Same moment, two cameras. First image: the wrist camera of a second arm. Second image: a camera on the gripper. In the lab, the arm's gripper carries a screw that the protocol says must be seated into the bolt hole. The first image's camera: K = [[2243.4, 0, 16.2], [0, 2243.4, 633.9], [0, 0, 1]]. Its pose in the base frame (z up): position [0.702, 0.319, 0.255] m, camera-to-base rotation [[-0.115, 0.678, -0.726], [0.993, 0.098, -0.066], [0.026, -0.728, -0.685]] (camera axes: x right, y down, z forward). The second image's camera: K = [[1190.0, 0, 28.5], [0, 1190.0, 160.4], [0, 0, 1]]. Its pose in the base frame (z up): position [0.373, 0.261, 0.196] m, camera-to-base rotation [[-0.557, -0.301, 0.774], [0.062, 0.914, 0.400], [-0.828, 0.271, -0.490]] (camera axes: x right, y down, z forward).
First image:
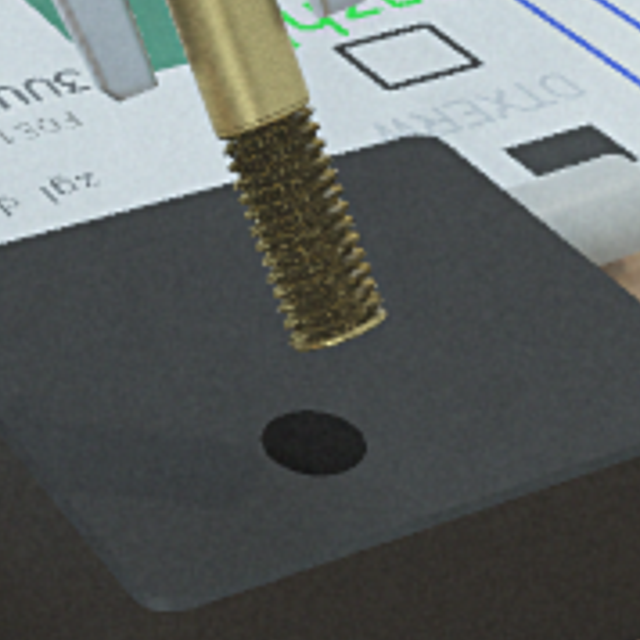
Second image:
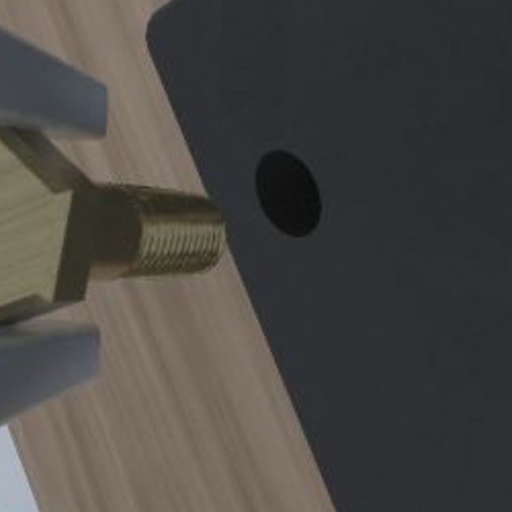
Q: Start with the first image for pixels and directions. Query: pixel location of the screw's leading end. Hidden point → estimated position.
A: (340, 333)

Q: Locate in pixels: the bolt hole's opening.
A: (313, 442)

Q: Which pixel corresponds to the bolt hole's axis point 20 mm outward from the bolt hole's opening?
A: (333, 307)

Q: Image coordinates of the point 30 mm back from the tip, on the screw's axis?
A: (252, 87)

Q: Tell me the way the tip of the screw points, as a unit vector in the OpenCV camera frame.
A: [0.37, 0.89, 0.27]

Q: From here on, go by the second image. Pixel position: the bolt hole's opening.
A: (287, 193)

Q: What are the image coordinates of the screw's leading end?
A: (187, 234)

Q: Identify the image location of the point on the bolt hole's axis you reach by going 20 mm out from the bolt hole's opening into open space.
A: (178, 236)

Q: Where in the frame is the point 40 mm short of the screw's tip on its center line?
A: (40, 229)

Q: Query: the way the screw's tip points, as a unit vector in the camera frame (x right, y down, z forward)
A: [0.51, 0.07, 0.86]

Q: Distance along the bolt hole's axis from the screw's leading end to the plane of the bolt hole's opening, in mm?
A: 17 mm

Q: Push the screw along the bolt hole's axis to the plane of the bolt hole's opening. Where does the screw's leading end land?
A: (280, 197)

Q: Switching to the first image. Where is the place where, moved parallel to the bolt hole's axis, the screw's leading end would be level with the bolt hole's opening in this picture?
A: (322, 450)

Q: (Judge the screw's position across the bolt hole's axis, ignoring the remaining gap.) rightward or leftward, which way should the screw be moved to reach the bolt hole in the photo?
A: leftward

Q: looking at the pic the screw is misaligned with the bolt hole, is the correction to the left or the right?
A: to the left

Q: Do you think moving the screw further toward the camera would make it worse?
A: Yes

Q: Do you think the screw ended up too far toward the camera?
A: Yes

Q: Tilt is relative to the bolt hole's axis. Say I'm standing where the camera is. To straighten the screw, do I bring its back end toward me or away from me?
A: Toward

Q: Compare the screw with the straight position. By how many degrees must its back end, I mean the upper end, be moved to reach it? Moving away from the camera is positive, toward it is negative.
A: -22°

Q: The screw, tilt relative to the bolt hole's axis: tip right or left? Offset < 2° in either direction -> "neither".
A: right

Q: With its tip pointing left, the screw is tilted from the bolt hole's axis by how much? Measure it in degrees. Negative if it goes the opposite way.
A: -28

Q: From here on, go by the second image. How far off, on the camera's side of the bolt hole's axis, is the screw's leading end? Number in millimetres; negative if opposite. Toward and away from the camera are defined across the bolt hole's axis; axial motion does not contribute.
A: -2

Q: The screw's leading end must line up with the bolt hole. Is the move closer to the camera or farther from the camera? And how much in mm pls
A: closer, 2 mm
